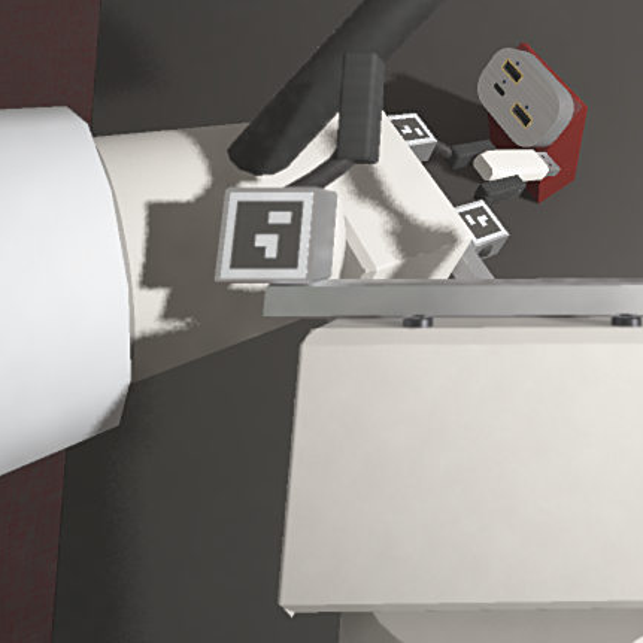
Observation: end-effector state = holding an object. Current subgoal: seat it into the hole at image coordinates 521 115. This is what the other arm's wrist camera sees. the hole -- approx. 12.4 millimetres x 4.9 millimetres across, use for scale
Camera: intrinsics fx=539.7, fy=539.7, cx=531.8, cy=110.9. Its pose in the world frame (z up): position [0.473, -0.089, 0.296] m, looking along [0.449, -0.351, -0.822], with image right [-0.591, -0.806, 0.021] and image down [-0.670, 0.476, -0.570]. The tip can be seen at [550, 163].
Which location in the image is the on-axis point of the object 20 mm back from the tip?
[525, 165]
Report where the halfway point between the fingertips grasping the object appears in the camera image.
[503, 167]
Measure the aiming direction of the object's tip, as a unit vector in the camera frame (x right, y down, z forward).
[0.57, 0.05, 0.82]
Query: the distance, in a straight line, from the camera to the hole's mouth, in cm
26.8 cm
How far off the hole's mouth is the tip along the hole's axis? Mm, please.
0.2 mm
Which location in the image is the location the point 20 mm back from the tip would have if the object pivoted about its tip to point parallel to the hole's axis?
[525, 165]
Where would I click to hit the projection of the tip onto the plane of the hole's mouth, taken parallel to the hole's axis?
[550, 163]
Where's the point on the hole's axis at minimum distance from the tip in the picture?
[521, 115]
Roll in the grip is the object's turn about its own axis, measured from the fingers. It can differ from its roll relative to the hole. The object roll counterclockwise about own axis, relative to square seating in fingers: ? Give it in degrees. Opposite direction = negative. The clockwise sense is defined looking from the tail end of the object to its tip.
0
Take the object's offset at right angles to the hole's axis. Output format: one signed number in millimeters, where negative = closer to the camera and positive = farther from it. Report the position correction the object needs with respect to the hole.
17.5
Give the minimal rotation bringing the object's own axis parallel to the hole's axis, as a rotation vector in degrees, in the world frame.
[0, 0, 0]
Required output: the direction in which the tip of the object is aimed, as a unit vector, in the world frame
[0.00, -0.72, -0.69]
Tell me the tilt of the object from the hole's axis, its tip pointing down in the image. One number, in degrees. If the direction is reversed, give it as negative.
0
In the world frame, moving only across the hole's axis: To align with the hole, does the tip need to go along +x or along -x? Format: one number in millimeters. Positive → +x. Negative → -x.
28.8
